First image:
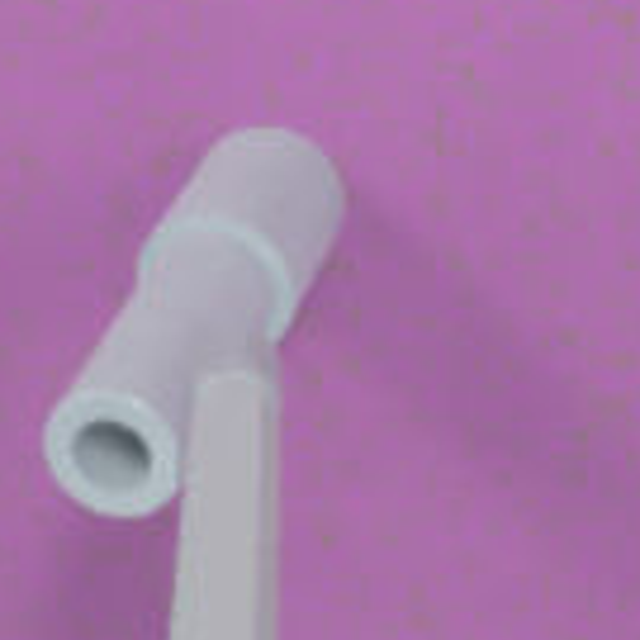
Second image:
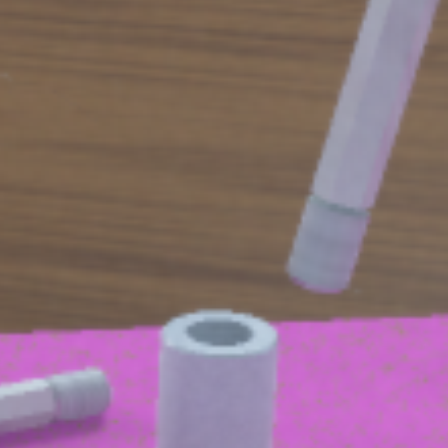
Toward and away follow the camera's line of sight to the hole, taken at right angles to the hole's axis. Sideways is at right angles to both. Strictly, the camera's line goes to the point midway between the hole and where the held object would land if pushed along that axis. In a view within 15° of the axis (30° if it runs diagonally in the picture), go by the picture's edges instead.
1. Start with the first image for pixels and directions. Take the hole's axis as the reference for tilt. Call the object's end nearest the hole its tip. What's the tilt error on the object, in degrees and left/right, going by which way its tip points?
10° left
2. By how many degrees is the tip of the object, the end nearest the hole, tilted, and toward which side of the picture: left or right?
10° to the left
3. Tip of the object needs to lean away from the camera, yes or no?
No
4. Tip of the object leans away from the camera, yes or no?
Yes
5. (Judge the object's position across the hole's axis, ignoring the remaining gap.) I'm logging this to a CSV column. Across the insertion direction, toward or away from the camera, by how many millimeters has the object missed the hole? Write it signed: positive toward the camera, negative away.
18.2
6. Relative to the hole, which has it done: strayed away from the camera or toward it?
toward
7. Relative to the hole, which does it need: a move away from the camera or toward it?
away
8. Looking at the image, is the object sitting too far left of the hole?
No
